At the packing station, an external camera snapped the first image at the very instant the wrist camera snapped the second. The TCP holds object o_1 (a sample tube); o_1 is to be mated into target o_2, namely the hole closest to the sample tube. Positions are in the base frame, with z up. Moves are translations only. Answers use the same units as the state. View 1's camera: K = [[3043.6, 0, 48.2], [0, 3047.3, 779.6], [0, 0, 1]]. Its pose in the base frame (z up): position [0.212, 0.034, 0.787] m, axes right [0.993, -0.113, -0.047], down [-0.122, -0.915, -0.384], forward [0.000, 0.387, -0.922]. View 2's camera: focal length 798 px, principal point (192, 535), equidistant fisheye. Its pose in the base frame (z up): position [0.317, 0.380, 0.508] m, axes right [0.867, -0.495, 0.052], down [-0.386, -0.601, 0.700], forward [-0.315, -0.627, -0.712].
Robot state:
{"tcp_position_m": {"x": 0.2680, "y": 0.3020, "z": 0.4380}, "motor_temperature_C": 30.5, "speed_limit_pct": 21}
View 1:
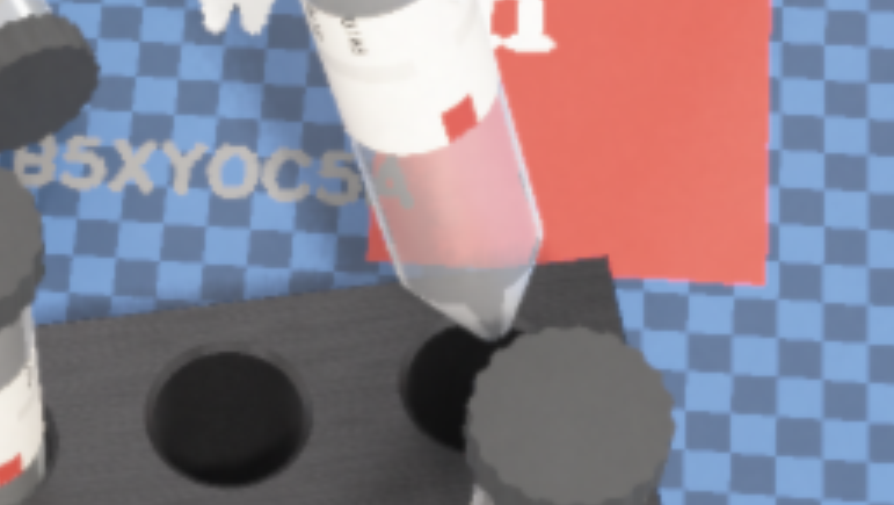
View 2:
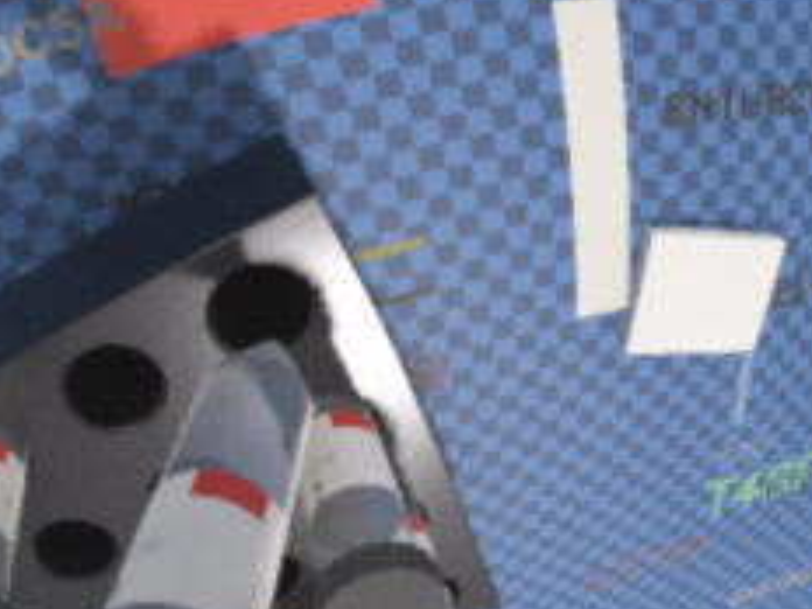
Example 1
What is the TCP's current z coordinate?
0.4380

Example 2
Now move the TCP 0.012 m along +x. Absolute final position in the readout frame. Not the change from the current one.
{"x": 0.2800, "y": 0.3020, "z": 0.4380}

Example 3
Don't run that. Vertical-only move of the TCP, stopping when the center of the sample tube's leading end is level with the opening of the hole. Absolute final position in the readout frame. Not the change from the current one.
{"x": 0.2680, "y": 0.3020, "z": 0.4196}
